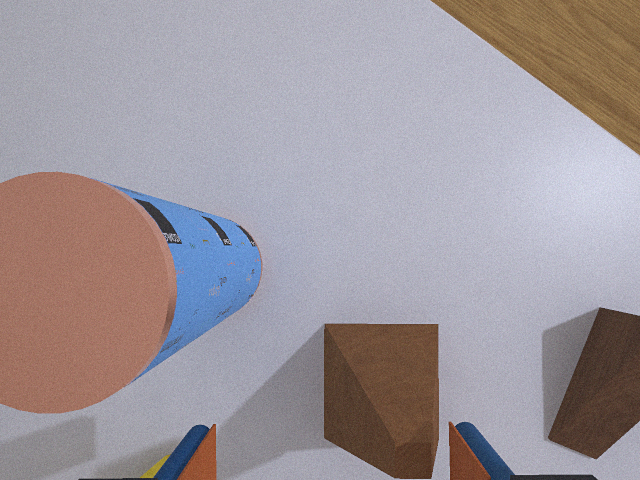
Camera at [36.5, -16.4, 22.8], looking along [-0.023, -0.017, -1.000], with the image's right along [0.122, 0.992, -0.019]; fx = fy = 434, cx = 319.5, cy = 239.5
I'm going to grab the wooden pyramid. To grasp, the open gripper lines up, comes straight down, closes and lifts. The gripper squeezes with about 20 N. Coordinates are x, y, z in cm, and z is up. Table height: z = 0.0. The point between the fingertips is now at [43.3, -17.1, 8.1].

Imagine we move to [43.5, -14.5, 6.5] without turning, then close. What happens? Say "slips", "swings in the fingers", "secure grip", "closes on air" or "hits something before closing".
secure grip

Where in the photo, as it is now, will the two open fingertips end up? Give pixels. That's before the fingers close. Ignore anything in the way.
[298, 430] and [508, 428]

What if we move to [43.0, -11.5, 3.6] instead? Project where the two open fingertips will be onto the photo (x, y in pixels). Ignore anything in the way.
[368, 383] and [548, 381]

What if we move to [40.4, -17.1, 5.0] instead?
[227, 346] and [418, 343]

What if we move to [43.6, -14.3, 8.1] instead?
[300, 454] and [534, 452]

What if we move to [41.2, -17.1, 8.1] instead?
[209, 391] and [442, 388]

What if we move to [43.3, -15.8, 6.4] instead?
[264, 427] and [473, 425]

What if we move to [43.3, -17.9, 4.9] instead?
[218, 417] and [407, 415]

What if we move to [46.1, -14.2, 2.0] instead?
[317, 444] and [482, 442]
